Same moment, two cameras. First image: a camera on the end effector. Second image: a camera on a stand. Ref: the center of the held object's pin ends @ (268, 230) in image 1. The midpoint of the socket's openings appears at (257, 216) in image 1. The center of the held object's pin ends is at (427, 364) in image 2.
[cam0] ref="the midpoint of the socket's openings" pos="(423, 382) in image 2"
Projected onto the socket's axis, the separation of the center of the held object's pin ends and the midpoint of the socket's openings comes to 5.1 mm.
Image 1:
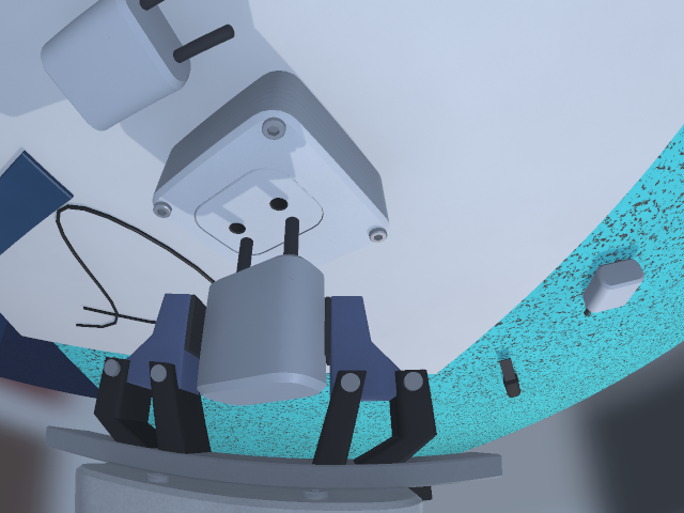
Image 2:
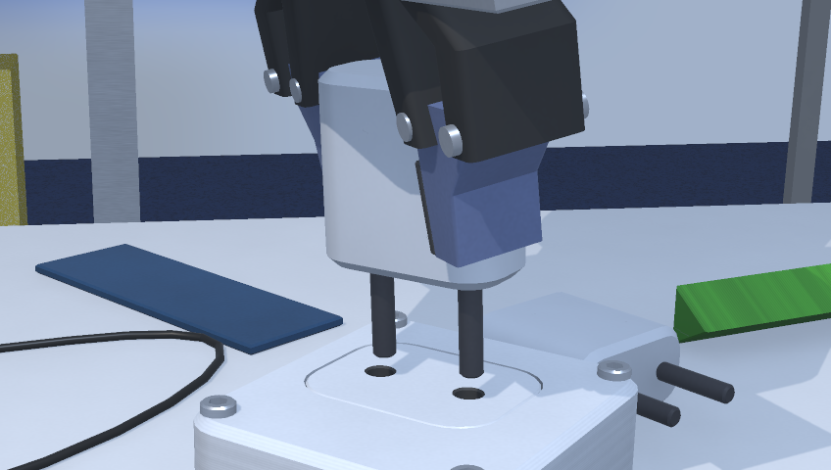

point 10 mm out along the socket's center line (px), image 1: (254, 240)
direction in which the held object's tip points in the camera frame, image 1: [-0.04, -0.83, 0.56]
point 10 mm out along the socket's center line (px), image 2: (424, 330)
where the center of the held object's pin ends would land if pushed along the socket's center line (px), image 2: (426, 390)
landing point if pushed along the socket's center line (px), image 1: (269, 218)

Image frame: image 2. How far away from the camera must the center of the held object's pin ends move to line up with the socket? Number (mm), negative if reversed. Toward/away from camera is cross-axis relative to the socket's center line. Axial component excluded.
4.2

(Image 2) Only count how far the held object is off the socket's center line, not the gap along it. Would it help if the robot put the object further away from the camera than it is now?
Yes

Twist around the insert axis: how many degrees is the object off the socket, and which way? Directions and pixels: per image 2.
3.3°, clockwise

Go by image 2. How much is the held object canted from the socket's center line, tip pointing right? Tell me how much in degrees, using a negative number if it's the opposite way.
2.8

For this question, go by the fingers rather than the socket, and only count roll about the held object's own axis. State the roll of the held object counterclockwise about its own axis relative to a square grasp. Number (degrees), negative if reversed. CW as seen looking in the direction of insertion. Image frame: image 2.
30.3

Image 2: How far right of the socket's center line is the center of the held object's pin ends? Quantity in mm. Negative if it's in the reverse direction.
0.6

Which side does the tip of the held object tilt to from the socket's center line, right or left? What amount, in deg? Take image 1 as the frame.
0.3 deg right
